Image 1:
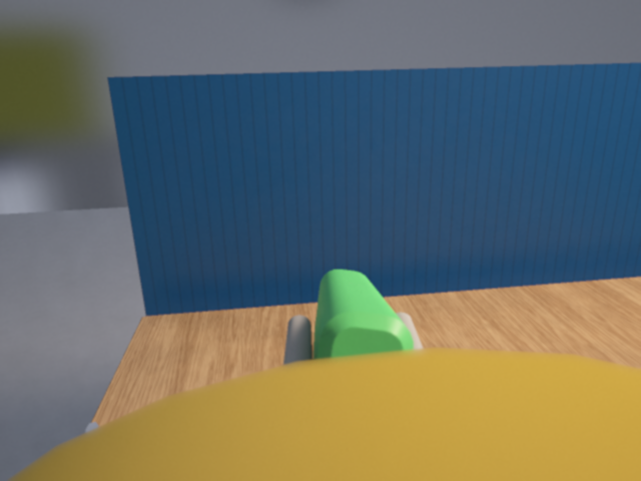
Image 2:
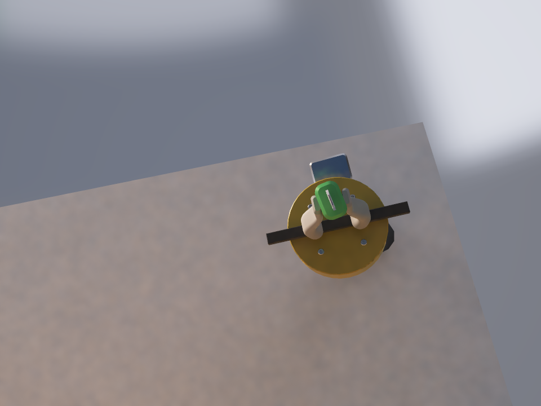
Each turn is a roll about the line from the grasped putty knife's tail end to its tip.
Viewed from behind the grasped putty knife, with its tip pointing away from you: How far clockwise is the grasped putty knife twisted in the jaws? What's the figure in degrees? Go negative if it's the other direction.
+9

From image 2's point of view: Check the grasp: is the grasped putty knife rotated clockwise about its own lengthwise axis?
no
